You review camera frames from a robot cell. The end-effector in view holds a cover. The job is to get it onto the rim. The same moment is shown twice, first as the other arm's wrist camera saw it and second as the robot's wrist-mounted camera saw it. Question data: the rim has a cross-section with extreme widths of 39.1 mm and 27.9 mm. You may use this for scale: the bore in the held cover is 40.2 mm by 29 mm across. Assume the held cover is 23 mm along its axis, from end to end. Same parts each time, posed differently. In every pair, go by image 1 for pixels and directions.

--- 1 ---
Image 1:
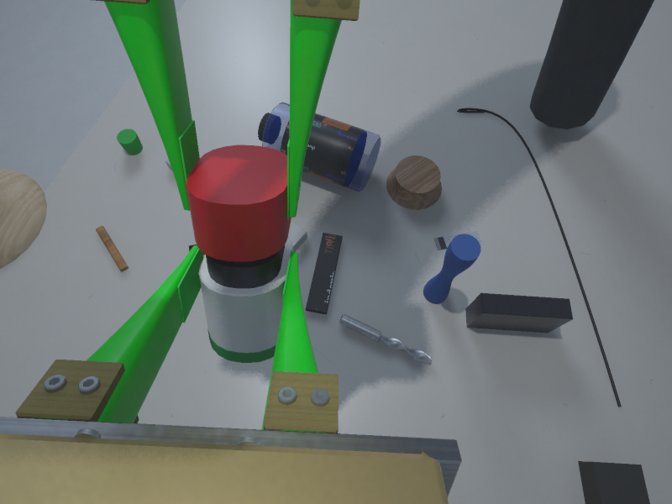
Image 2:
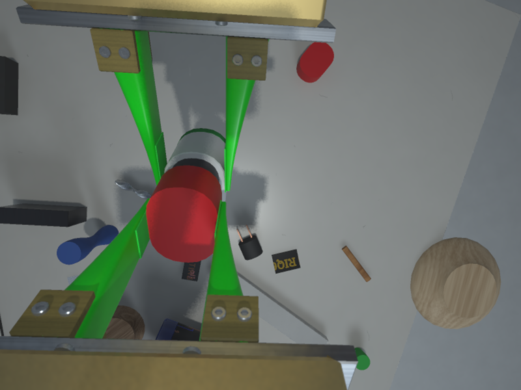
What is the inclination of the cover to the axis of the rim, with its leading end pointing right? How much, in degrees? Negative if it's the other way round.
0
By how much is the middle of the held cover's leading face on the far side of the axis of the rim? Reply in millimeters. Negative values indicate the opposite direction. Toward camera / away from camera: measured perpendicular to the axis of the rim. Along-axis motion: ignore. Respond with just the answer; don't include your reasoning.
0.0
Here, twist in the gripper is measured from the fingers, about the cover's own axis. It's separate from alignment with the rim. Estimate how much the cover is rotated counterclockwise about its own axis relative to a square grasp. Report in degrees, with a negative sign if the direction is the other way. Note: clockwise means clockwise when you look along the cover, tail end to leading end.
0
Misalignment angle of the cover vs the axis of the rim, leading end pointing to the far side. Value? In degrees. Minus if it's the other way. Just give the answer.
0
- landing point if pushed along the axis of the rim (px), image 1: (246, 235)
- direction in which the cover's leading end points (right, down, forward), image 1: [-0.07, 0.79, 0.61]

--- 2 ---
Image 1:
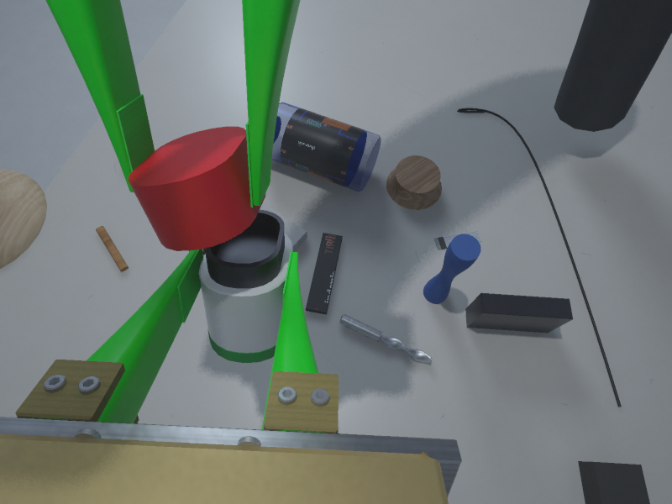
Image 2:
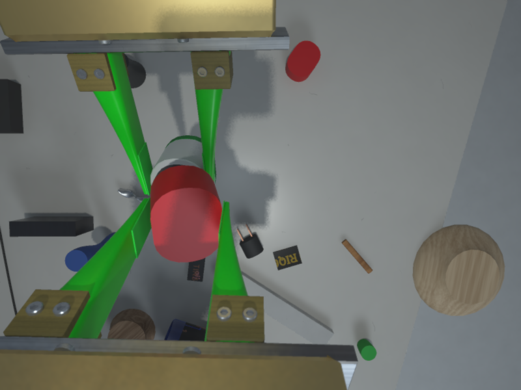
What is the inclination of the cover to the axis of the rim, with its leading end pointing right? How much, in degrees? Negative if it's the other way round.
14
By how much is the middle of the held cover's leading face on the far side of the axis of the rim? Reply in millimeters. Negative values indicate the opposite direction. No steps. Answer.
-6.4
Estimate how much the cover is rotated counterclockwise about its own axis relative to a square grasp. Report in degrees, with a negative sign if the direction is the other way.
0
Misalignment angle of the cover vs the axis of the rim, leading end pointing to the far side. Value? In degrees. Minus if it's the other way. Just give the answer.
-6
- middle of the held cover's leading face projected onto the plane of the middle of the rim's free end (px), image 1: (220, 247)
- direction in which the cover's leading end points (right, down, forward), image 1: [0.19, 0.80, 0.56]
